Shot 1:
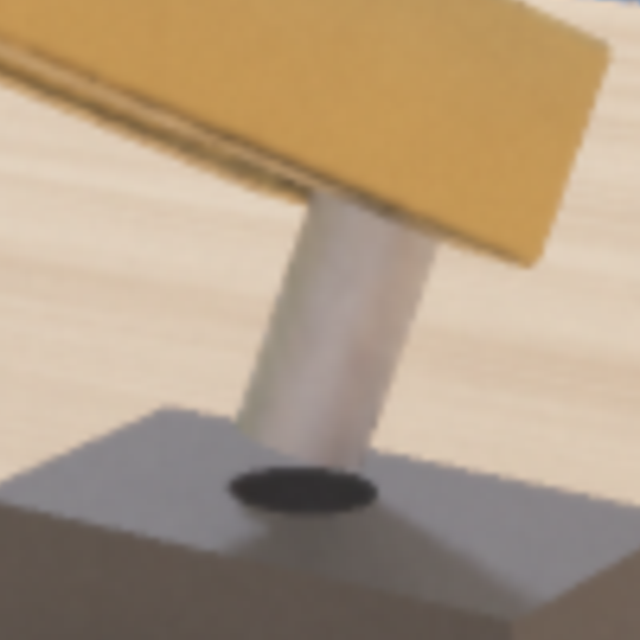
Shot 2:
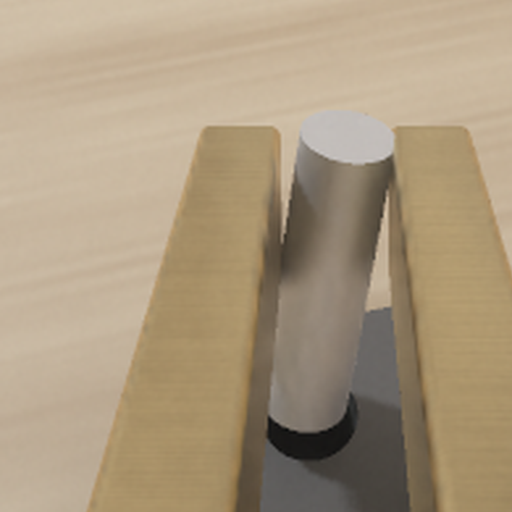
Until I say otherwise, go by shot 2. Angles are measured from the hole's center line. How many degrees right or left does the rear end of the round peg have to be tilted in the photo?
8.8° left.

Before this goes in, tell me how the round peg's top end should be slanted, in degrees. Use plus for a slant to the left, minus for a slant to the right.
+8.8°

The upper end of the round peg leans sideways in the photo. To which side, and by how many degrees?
Right, 8.8°

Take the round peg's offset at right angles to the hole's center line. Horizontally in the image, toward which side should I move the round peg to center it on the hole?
The right.

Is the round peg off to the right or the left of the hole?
It's off to the left.

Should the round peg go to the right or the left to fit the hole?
It should go to the right.

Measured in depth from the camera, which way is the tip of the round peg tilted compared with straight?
Toward the camera

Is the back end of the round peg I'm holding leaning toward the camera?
No.

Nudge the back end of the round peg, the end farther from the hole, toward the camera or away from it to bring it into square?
Toward the camera
